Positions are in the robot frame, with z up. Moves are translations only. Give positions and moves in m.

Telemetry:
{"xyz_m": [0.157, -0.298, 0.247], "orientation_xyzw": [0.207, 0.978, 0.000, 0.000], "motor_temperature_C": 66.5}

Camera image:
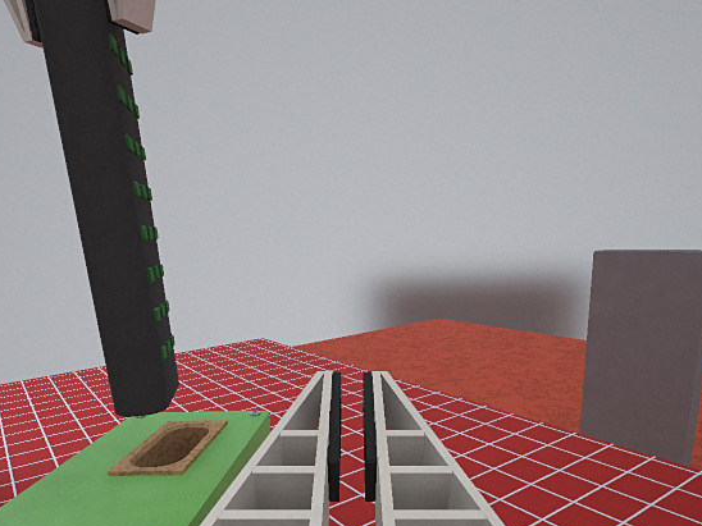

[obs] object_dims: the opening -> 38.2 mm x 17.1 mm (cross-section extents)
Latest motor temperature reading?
66.5 C
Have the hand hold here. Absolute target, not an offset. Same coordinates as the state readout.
[0.157, -0.298, 0.247]
